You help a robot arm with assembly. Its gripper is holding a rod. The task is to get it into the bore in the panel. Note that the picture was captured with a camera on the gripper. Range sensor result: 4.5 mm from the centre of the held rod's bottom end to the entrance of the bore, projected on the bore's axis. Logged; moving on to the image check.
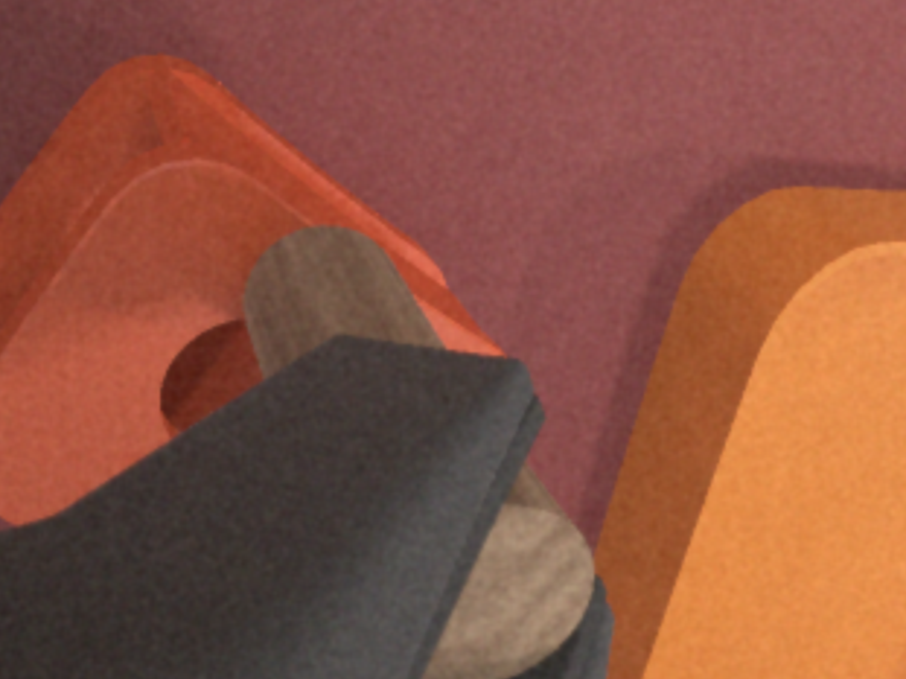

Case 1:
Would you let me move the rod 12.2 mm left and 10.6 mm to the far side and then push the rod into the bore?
Not yet. Tilt the rod's back end 3.1° right and 7.1° to the far side, pivoting on its tip. Then make that move, and slide it straight in.
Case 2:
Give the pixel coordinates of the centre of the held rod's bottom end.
[323, 303]
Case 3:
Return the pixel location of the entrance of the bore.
[248, 397]
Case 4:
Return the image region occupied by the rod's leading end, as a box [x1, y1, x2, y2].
[243, 225, 401, 376]
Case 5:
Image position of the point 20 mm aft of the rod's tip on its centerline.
[377, 414]
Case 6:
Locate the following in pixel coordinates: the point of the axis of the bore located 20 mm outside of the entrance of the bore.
[308, 526]
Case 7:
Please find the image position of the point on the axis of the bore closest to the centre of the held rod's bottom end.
[259, 424]
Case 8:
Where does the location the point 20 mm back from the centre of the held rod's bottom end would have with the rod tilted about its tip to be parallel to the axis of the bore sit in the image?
[397, 428]
